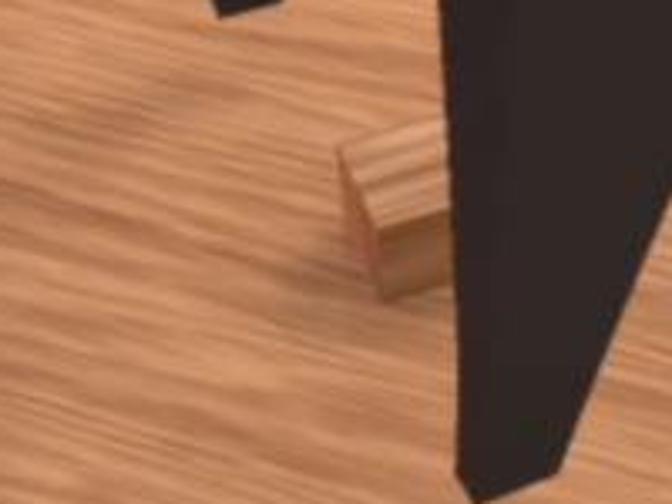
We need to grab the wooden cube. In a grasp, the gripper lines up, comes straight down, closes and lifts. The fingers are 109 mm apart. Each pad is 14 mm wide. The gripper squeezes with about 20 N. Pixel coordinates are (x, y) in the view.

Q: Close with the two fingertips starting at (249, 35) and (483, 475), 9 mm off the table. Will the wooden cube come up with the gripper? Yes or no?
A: Yes
